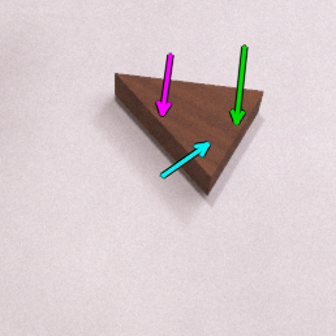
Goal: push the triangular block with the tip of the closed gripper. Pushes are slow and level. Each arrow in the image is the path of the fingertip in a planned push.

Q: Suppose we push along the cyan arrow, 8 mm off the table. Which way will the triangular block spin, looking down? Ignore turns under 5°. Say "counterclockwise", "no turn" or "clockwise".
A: counterclockwise
